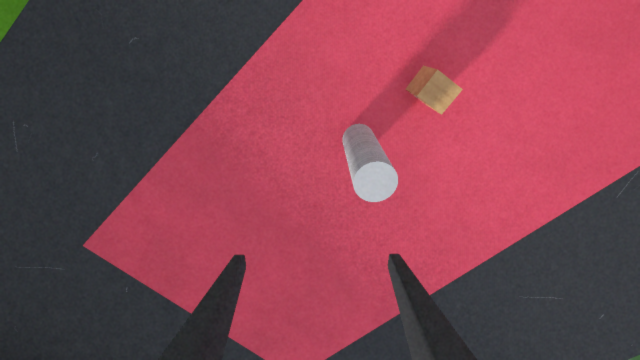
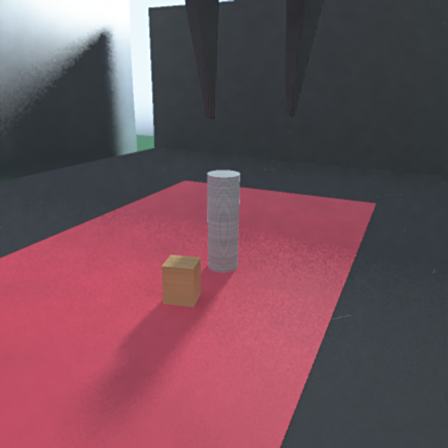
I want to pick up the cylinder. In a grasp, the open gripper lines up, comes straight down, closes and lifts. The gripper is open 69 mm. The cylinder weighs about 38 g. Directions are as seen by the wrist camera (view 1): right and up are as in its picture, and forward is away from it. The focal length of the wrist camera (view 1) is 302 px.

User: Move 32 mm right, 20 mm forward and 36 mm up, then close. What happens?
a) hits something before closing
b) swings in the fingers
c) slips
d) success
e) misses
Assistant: e

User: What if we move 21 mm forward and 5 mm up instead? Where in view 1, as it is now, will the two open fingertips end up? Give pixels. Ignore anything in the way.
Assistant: [255, 240] and [379, 240]
